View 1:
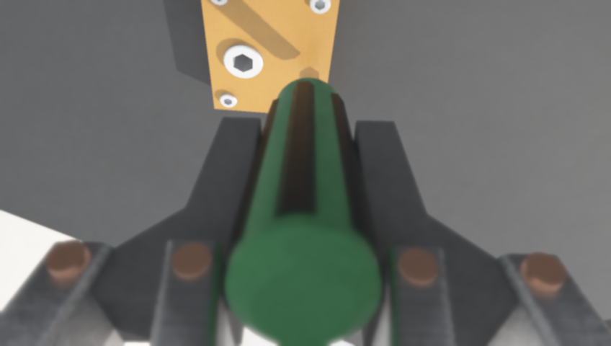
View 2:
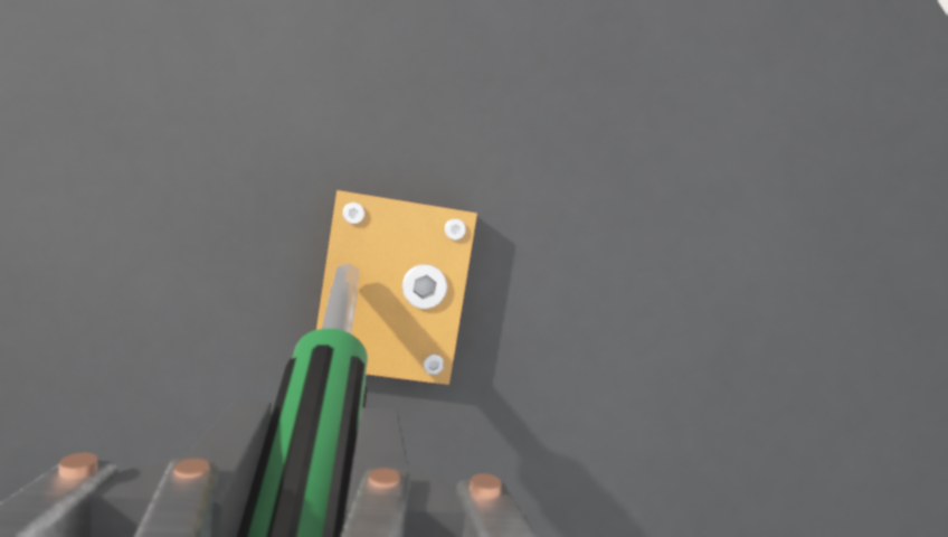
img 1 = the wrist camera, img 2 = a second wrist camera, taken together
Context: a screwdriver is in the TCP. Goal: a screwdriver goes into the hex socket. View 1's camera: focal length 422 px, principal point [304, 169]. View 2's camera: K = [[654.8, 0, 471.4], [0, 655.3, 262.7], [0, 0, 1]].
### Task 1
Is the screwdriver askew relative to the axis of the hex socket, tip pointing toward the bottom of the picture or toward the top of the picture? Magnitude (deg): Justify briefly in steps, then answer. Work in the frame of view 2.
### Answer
Tip at [348, 272]
50 mm back along its center line: [323, 397]
If it were straight, that would be at [331, 299]
The difference has a component of 103.7 px toward the bottom of the picture
At about 4.86 px/mm, that's 103.7 / 4.86 = 21.3 mm
Its back end leans asin(21.3 / 50) = 25° that way, so its tip points toward the top of the picture
Final answer: up, 25 degrees

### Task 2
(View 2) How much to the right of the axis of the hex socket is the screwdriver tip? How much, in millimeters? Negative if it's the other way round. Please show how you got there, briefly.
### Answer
Tip at [348, 272], hex socket at [424, 287]
Gap along the axis ≈ 2.9 mm
Pushed straight in, it lands at [348, 271]
Its miss has a component of 75.9 px to the left
Scale that way ≈ 3.6 px/mm
Offset = 75.9 / 3.6 = 21.1 mm
Final answer: -21.1

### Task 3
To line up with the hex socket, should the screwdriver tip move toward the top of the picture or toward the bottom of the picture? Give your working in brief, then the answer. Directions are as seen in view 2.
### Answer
Tip at [348, 272], hex socket at [424, 287]
Gap along the axis ≈ 2.9 mm
Pushed straight in, it lands at [348, 271]
Its miss has a component of 16.3 px toward the top of the picture
Scale that way ≈ 3.55 px/mm
Offset = 16.3 / 3.55 = 4.6 mm
Final answer: down

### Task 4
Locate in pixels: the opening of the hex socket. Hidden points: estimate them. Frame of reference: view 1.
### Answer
[242, 63]

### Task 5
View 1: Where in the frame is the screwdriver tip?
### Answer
[309, 77]

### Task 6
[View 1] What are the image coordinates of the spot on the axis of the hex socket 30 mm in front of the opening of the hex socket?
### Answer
[229, 129]

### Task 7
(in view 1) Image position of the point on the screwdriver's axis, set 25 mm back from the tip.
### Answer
[308, 98]

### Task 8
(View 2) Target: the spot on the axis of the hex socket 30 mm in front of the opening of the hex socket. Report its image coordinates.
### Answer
[431, 302]

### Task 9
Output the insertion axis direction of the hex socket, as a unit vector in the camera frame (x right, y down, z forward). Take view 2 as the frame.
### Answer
[-0.12, -0.09, 0.99]

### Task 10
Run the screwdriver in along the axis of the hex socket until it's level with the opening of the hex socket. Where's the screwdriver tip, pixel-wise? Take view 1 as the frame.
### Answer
[309, 71]

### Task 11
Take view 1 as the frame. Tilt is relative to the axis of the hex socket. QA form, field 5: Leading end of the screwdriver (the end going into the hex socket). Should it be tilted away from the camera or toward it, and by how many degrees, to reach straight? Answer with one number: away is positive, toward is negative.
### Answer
-25°

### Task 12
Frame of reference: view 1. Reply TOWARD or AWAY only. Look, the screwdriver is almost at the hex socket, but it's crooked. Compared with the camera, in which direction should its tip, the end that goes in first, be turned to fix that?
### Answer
TOWARD

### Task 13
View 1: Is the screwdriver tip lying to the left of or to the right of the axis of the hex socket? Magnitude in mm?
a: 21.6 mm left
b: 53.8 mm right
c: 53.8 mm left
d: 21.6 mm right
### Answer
d

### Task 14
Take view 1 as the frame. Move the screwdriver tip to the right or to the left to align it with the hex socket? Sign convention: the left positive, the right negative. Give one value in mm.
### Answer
21.6
